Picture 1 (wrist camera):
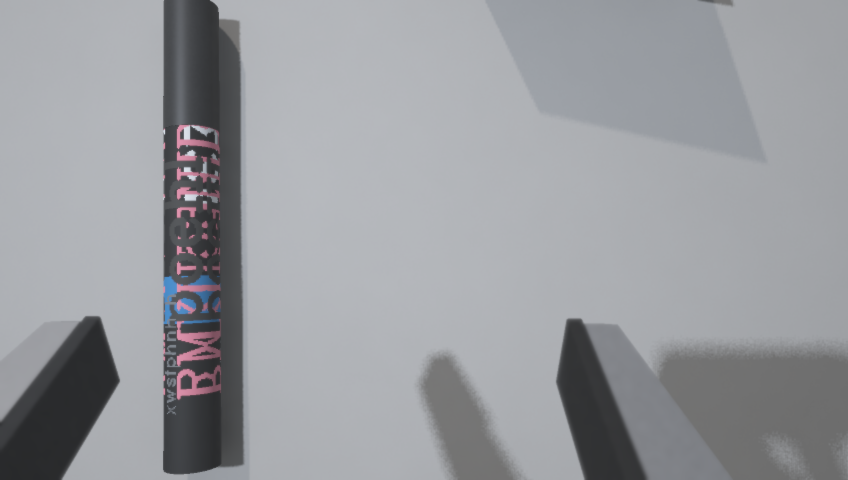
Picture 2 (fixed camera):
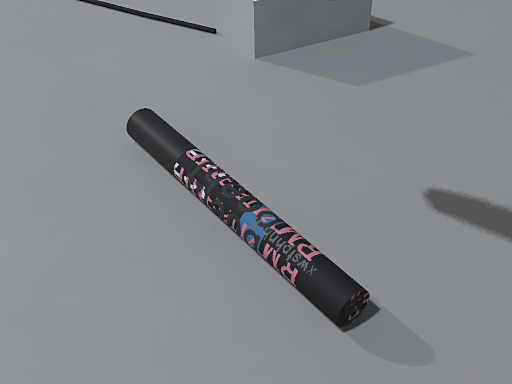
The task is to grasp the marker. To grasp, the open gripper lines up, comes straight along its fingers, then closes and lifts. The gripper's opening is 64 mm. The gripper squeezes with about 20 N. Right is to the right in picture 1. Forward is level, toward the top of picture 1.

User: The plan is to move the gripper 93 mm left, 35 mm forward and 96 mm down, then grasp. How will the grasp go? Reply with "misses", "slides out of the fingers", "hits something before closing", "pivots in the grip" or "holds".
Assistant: hits something before closing
